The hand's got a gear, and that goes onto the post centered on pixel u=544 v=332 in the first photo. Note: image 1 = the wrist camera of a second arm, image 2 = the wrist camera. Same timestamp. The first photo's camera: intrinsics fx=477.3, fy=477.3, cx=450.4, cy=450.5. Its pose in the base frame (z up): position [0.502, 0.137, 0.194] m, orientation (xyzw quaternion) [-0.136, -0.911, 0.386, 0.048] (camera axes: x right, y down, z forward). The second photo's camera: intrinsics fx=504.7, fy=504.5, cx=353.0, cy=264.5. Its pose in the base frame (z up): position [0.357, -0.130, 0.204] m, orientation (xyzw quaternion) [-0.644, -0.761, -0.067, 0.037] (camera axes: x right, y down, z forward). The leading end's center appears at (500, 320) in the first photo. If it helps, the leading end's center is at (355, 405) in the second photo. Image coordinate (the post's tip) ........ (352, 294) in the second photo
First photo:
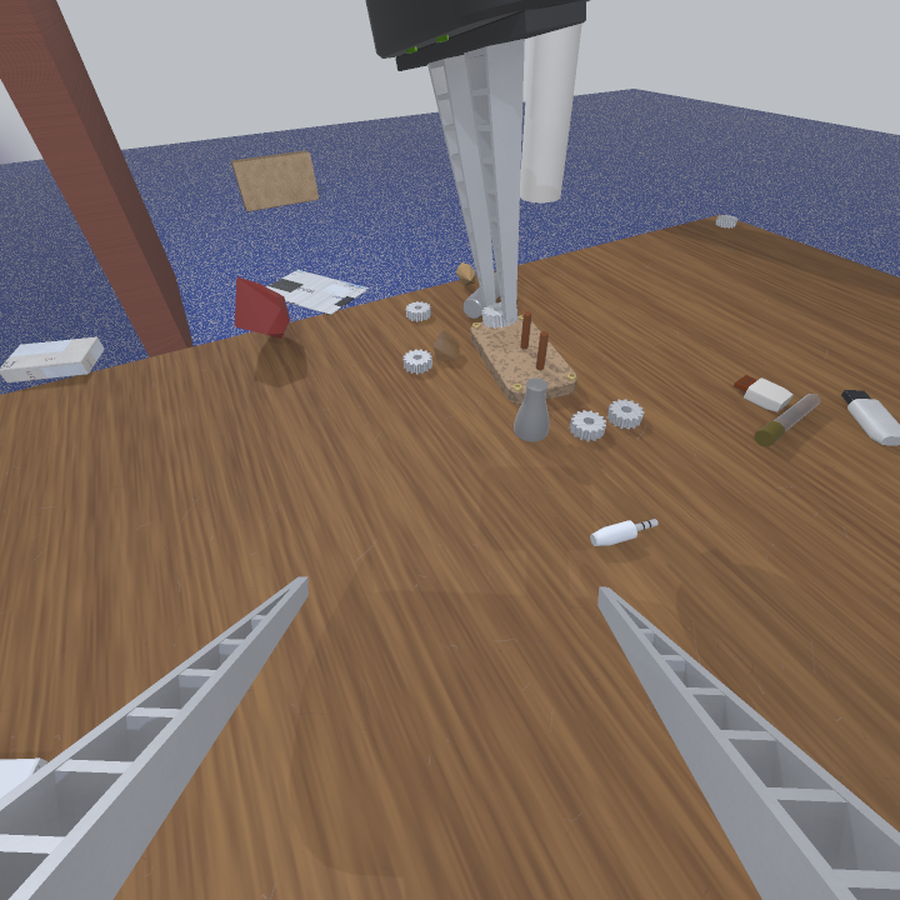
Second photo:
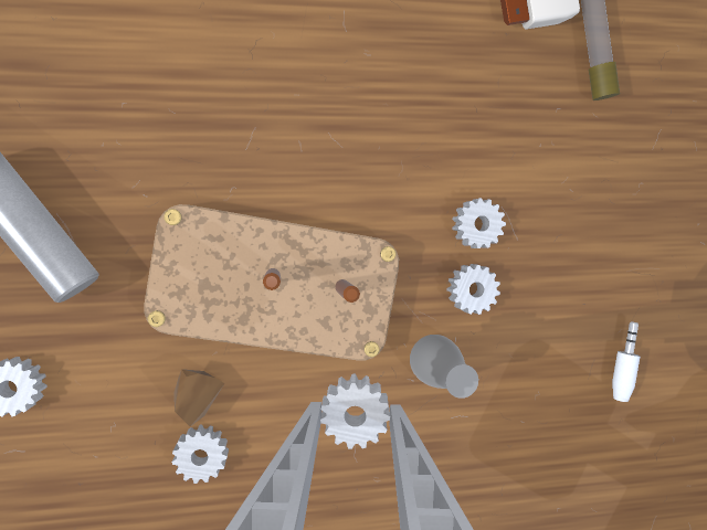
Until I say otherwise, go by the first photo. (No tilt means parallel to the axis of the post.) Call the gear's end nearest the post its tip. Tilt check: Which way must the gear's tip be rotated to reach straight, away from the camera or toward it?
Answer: The tip must be rotated 5° away from the camera.
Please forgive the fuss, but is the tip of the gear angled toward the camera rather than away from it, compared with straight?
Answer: Yes
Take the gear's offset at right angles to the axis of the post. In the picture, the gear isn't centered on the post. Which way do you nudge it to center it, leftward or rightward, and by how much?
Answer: Rightward, 27 mm
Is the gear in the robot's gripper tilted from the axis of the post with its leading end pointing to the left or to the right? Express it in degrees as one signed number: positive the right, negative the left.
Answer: +9
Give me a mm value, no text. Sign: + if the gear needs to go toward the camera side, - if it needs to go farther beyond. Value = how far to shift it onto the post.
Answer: -18
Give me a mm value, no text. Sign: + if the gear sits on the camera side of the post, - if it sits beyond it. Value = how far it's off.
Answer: 18
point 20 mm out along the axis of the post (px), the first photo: (548, 302)
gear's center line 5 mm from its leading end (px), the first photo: (499, 312)
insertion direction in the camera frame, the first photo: [0.02, 0.72, 0.70]
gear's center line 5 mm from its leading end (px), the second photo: (355, 413)
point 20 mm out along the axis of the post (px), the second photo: (361, 302)
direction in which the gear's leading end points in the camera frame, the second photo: [0.02, -0.14, 0.99]
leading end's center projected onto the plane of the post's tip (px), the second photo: (348, 390)
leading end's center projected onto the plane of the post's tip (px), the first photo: (499, 344)
